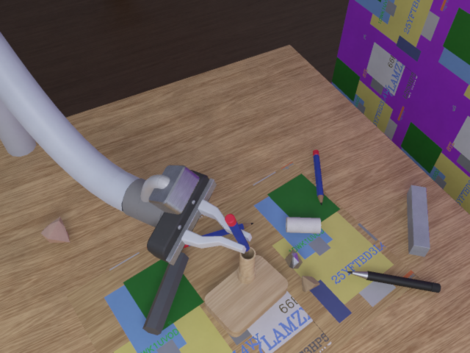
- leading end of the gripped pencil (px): [248, 252]
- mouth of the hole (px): [247, 253]
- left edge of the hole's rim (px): [241, 252]
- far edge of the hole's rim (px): [248, 247]
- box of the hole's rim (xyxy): [241, 247, 254, 259]
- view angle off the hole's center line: 30°
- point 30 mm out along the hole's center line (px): [248, 240]
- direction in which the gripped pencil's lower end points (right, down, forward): [0.19, 0.45, 0.87]
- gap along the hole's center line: 4.7 mm
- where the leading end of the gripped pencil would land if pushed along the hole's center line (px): [247, 254]
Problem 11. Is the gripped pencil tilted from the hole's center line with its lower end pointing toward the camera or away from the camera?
away
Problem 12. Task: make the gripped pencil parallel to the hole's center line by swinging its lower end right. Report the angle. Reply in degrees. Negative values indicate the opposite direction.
-11
